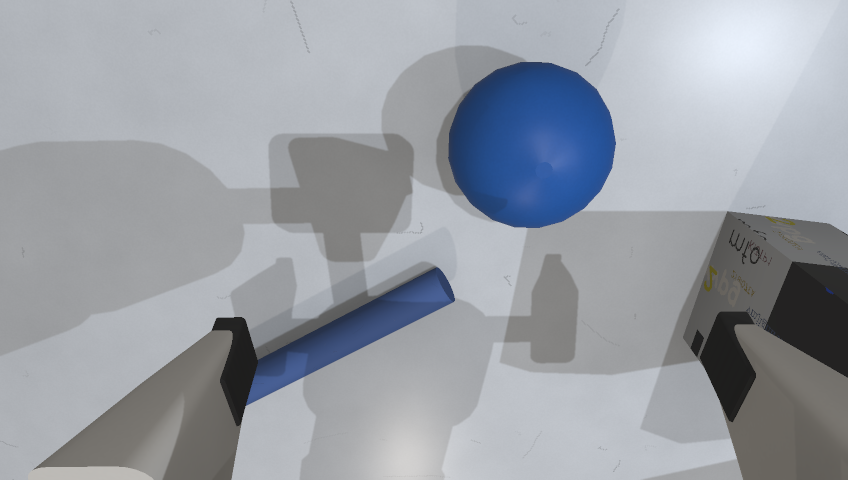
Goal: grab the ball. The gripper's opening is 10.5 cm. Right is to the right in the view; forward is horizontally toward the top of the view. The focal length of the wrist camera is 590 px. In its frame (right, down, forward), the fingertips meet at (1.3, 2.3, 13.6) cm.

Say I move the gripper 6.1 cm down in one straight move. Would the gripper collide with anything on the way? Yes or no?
No
